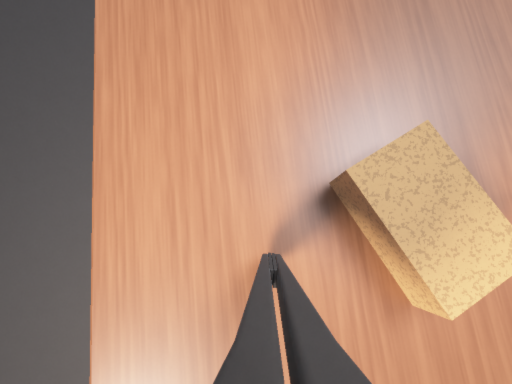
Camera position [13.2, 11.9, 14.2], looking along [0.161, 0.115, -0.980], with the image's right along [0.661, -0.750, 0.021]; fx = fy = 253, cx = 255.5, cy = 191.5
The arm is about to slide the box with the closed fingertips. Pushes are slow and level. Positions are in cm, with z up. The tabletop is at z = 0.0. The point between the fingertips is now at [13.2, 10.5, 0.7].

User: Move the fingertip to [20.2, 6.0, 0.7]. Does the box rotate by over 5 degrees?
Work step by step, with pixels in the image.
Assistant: The push goes from [270, 260] to [417, 217].
In the image, it goes mostly right.
The center of mass is at [420, 215]. Projected to the push's height, it's at [412, 216].
The push's line passes through the center of mass.
Pushing right, through the center of mass, slides it with almost no turn.
Answer: No
